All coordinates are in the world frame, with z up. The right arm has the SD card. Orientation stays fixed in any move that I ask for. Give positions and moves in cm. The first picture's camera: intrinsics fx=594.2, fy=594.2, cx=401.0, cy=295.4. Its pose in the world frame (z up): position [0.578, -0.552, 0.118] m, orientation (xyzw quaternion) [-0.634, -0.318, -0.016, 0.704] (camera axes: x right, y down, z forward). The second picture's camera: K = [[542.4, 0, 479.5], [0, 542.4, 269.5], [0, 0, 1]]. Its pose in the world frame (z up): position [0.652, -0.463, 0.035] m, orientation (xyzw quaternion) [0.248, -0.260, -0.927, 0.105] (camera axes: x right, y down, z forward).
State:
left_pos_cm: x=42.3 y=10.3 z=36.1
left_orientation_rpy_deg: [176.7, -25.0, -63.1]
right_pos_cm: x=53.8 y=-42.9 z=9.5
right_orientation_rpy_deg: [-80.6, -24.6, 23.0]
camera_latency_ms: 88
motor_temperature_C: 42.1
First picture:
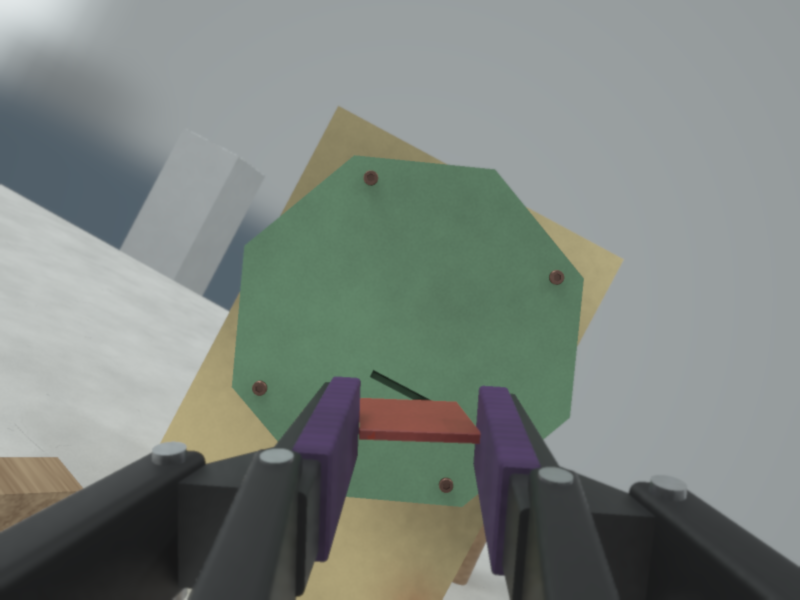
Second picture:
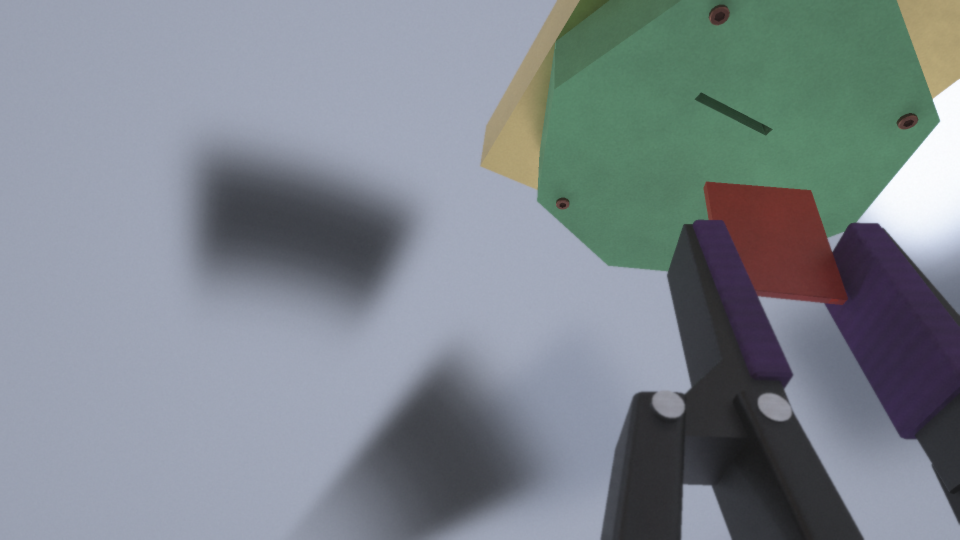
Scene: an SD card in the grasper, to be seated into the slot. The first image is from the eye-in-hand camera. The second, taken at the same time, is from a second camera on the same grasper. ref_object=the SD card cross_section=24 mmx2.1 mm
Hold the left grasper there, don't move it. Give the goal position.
x=42.3 y=10.3 z=36.1
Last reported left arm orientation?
[176.7, -25.0, -63.1]
